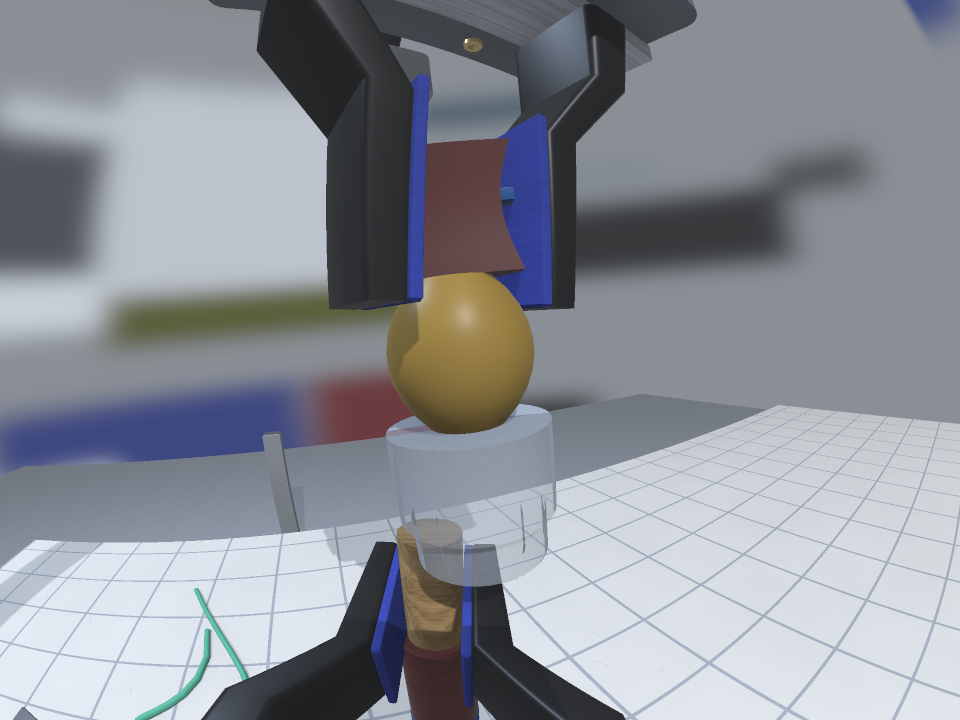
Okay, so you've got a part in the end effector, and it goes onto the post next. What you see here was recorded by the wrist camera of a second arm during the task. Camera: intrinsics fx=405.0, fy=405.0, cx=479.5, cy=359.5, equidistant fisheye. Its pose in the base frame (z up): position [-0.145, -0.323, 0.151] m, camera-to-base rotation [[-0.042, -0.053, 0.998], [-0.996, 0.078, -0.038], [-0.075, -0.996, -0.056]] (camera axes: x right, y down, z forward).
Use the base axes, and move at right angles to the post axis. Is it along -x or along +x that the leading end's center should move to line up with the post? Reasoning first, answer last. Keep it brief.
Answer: Move right ≈ -10.3 mm, along [0.04, -1.00, -0.06]
Move farther from the camera ≈ 12.7 mm, along [1.00, 0.04, 0.00]
x: -10.3 × 0.04 + 12.7 × 1.0 = 12.3 mm
Answer: +x
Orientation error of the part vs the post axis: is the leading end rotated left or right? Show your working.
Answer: Leading end at (483, 548)
50 mm back along its center line: (450, 257)
If it were straight, that would be at (479, 258)
The difference has a component of 29.8 px left
At about 6.32 px/mm, that's 29.8 / 6.32 = 4.7 mm
Its rear end leans asin(4.7 / 50) = 5° that way, so its leading end points right
Answer: Right
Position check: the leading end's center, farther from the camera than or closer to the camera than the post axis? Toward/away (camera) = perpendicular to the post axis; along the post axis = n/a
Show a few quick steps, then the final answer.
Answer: Leading end at (483, 548), post at (429, 531)
Gap along the axis ≈ 2.7 mm
Pushed straight on, it lands at (483, 561)
Its miss has a component of 30.9 px closer to the camera
Scale that way ≈ 2.44 px/mm
Offset = 30.9 / 2.44 = 12.7 mm
Answer: Closer
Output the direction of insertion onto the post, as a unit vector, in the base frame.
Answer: [0.00, 0.06, -1.00]
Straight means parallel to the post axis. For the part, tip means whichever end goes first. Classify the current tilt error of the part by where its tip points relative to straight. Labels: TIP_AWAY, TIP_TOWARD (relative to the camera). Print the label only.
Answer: TIP_AWAY
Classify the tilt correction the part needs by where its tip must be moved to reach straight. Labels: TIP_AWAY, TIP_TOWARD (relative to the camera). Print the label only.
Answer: TIP_TOWARD
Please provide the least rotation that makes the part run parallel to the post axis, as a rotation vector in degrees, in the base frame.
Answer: [5, 3, 0]
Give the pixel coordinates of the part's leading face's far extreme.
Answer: (478, 519)
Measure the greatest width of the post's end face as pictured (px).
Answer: 66 px
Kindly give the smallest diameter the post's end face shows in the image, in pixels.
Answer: 29 px
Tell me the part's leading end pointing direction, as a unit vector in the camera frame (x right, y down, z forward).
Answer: [0.10, 0.99, 0.11]
